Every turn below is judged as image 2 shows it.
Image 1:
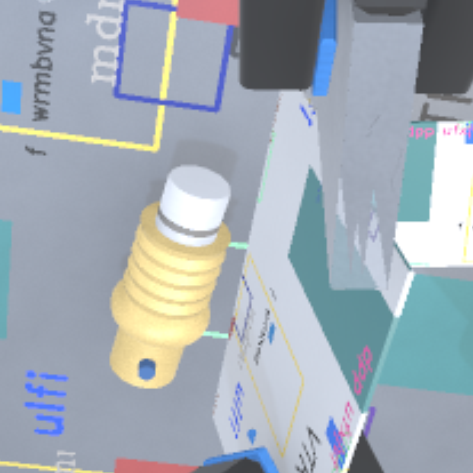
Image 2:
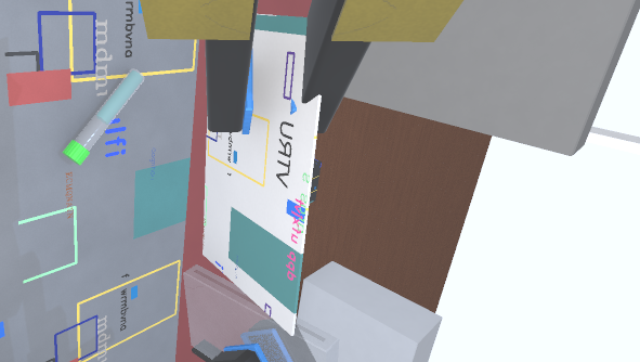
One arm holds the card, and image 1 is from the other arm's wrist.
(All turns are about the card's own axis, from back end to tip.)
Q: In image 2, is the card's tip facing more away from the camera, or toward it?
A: away

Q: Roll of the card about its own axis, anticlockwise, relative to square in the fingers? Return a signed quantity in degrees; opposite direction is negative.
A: 30

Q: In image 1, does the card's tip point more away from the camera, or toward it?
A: toward

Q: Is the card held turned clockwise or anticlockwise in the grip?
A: anticlockwise
